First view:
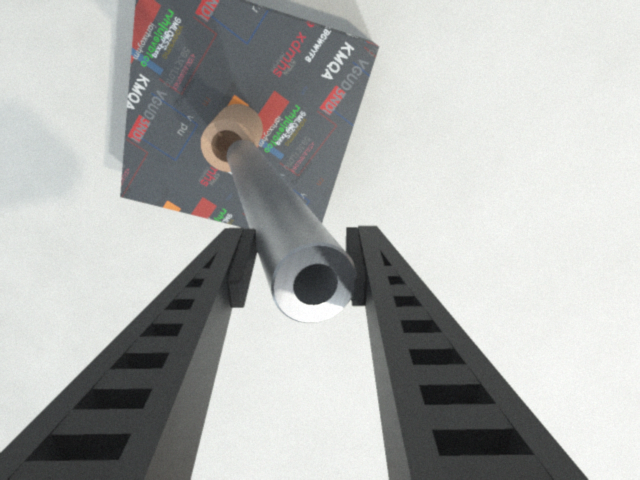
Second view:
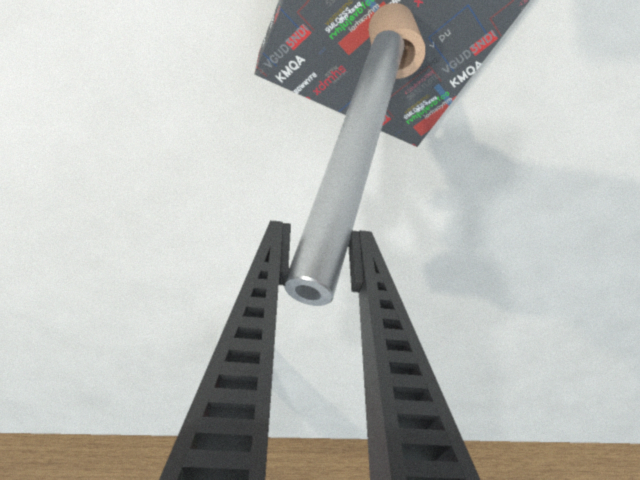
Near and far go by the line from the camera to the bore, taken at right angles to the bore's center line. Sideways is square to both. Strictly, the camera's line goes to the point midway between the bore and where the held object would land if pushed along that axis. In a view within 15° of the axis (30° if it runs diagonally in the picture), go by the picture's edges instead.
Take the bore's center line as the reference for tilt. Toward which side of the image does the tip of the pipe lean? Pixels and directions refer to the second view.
Right
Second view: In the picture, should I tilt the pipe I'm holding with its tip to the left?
Yes
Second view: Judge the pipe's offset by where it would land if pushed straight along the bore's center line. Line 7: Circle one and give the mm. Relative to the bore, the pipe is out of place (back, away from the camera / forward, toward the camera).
Forward, toward the camera, 6.8 mm
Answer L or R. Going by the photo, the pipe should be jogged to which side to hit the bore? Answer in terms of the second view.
R
